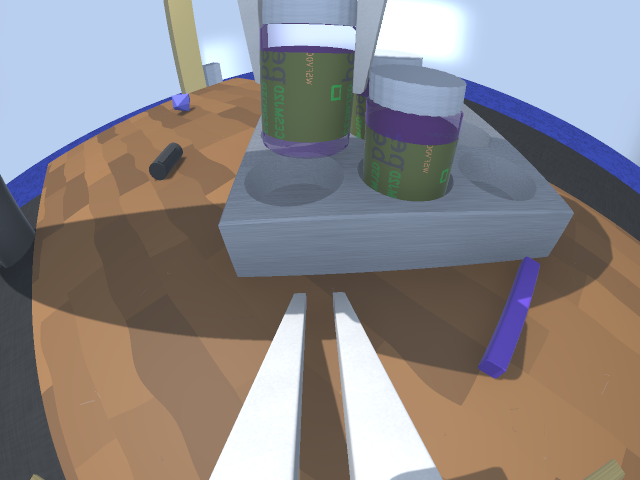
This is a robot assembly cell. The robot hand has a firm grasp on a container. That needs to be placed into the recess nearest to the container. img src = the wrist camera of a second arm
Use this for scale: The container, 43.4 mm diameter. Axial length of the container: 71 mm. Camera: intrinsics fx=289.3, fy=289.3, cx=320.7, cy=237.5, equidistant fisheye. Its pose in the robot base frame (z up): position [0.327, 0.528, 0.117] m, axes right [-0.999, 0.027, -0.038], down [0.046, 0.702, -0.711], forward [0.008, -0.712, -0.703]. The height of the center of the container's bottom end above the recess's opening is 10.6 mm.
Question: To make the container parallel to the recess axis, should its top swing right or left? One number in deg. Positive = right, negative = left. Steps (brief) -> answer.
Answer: Lower end at [305, 142]
50 mm back along its center line: [308, 43]
If it were straight, that would be at [298, 44]
The difference has a component of 10.2 px right
At about 2.28 px/mm, that's 10.2 / 2.28 = 4.5 mm
Its top leans asin(4.5 / 50) = 5° that way, so its lower end points left
So: -5
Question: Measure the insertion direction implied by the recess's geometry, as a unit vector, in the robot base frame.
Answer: [0.00, 0.00, -1.00]
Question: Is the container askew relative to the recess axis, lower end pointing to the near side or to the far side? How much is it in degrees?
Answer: Near side, 2°
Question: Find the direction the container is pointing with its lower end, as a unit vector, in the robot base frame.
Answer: [0.09, 0.05, -1.00]
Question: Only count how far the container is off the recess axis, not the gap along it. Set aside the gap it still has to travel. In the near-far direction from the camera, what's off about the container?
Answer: It's too far from the camera.
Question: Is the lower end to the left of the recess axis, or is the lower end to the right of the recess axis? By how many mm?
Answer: Right, 7.5 mm
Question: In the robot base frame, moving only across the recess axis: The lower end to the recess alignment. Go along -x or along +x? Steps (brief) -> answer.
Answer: Move right ≈ -7.5 mm, along [-1.00, -0.08, 0.00]
Move to the far side ≈ -14.0 mm, along [0.08, -1.00, 0.00]
x: -7.5 × -1.0 + -14.0 × 0.08 = 6.4 mm
So: +x
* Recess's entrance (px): [293, 175]
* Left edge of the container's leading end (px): [267, 142]
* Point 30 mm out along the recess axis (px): [287, 117]
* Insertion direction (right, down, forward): [0.04, 0.71, 0.70]
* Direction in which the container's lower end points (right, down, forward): [-0.05, 0.75, 0.66]
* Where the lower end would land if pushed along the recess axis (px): [307, 159]
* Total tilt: 6°
